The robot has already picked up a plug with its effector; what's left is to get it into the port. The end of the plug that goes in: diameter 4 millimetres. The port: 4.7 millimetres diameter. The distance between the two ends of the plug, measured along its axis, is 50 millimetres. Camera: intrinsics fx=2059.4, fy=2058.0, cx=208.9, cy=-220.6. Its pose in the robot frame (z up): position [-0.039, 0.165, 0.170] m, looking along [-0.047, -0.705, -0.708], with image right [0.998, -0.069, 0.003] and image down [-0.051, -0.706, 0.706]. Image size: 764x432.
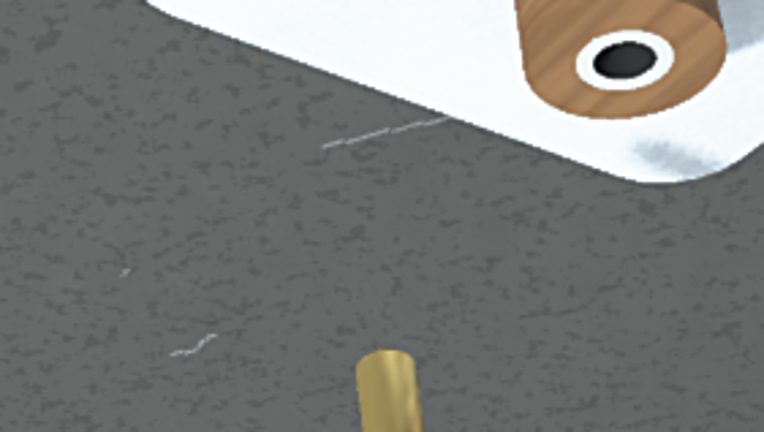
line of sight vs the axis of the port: 54 degrees
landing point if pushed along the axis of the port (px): (366, 107)
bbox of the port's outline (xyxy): [591, 40, 657, 79]
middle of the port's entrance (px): (624, 60)
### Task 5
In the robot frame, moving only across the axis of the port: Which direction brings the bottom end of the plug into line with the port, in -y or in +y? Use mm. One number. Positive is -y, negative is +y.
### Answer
-4
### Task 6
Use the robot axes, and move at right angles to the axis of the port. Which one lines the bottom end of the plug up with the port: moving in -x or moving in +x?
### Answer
+x
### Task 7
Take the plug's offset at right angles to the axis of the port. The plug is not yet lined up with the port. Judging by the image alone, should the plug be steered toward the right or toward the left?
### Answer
Toward the right
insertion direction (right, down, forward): [0.00, -0.71, 0.71]
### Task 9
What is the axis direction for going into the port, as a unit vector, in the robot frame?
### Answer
[0.00, 0.00, -1.00]
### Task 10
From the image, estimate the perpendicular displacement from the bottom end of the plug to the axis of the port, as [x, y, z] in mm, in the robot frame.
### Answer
[18.7, 4.4, 0.0]
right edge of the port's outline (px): (657, 57)
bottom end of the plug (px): (384, 361)
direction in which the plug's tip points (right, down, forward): [-0.05, -0.61, 0.79]
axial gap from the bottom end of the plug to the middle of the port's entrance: 21 mm
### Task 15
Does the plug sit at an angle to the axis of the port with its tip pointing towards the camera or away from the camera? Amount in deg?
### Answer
away, 7 degrees
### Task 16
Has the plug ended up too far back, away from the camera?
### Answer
Yes
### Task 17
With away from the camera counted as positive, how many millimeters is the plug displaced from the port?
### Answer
2 mm
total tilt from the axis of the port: 8 degrees
